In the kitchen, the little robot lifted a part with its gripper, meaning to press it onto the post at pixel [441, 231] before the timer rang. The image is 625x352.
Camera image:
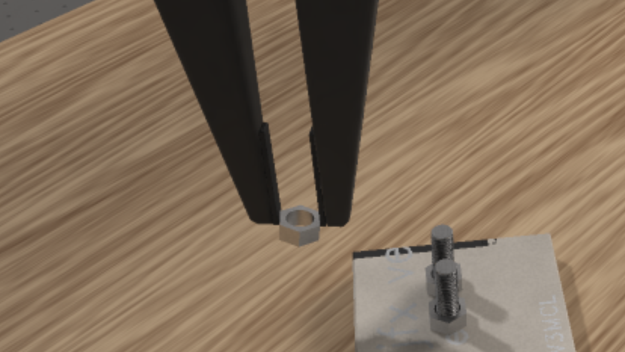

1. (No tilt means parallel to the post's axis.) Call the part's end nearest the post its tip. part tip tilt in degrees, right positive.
-9
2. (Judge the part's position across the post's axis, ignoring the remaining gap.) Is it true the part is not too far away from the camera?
Yes
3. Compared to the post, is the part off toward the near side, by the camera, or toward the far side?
Toward the near side, 2 mm.
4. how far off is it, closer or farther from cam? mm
closer, 2 mm
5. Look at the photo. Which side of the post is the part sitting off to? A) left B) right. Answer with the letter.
A
